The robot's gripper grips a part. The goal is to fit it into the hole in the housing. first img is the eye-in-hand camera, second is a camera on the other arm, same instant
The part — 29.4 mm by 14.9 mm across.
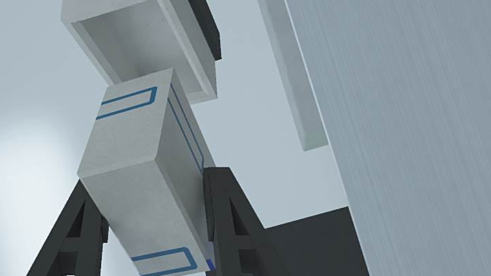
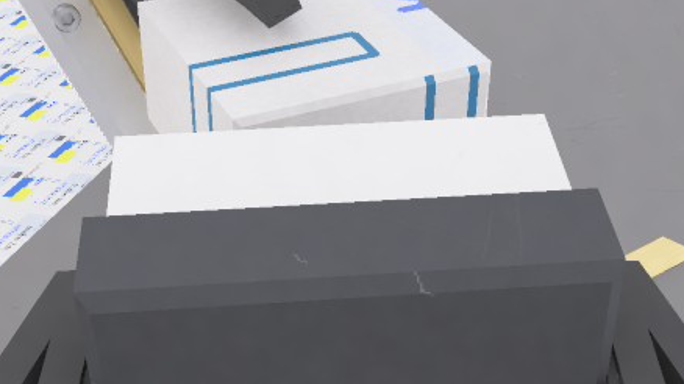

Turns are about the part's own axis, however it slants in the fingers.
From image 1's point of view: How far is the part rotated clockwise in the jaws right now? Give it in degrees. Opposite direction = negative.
-22.0
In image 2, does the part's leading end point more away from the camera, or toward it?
toward
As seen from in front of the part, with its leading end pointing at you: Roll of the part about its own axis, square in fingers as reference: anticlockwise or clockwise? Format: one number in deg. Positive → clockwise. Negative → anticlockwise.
22.0
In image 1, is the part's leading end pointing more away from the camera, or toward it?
away
